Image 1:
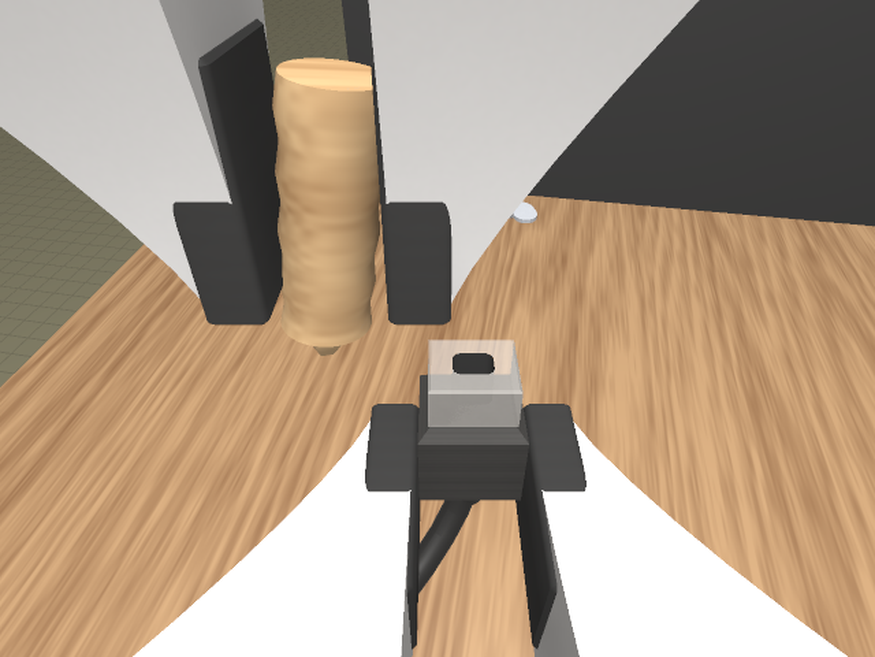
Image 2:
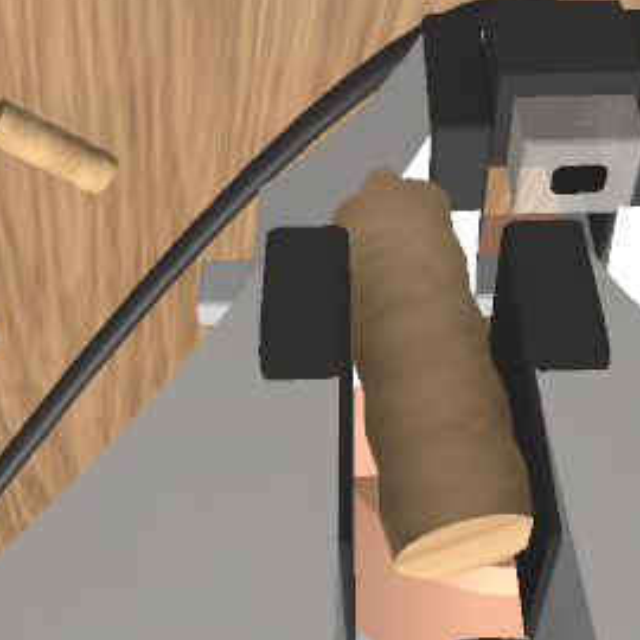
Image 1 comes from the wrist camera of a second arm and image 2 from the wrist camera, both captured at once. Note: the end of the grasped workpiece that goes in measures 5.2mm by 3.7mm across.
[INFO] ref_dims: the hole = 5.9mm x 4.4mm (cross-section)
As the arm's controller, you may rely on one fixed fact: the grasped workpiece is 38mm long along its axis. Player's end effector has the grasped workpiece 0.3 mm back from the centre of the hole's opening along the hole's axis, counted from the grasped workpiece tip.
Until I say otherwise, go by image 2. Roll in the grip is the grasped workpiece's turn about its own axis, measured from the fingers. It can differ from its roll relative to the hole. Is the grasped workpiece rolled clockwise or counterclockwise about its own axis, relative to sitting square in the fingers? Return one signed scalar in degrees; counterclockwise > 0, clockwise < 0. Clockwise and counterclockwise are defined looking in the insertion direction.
22.6
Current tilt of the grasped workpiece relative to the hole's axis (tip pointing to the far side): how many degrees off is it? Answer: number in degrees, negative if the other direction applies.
-3.0
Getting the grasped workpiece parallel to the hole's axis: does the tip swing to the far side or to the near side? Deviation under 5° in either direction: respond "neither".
neither
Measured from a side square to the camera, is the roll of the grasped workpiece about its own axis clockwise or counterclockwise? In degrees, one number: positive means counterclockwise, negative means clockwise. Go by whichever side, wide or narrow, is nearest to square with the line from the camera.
14.1
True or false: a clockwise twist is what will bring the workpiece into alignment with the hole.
True
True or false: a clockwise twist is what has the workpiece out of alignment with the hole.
False
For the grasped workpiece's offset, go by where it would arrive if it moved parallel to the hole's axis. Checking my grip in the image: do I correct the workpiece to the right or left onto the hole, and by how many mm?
Right, 20.5 mm
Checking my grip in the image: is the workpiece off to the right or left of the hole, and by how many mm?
Left, 20.5 mm
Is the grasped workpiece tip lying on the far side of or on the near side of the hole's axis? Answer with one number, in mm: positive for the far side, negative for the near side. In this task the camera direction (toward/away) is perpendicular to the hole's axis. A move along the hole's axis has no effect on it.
-5.5
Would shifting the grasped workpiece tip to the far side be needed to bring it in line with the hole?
yes
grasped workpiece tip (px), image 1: (326, 351)
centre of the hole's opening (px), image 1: (473, 363)
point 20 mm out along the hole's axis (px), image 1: (480, 238)
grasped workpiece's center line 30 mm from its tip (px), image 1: (332, 151)
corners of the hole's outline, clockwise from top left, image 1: (452, 353), (492, 353), (495, 374), (453, 374)
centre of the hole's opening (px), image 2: (578, 179)
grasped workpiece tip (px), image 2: (379, 172)
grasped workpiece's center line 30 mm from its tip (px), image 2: (443, 445)
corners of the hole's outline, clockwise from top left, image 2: (553, 165), (609, 164), (603, 193), (549, 194)
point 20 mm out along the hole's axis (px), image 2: (618, 342)
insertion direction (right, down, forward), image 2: [-0.04, -0.67, 0.74]
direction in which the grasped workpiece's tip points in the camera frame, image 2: [-0.19, -0.68, 0.71]
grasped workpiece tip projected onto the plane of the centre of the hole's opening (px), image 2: (379, 170)
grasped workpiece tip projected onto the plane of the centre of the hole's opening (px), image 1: (326, 353)
